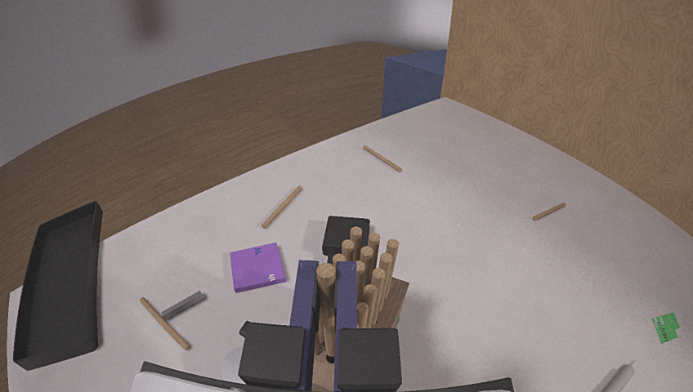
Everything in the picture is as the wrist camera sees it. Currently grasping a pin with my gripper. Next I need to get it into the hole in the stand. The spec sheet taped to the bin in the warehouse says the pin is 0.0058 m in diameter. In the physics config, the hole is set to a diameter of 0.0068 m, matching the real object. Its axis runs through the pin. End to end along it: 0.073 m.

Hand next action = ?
It's lined up and straight, so push it straight in.
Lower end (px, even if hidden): (332, 351)
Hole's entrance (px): (332, 357)
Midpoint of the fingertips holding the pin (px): (328, 276)
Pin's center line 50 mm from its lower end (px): (328, 304)
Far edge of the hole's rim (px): (331, 351)
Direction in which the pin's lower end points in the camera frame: [-0.01, 0.78, 0.63]
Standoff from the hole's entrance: 8.7 mm
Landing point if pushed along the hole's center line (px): (332, 357)
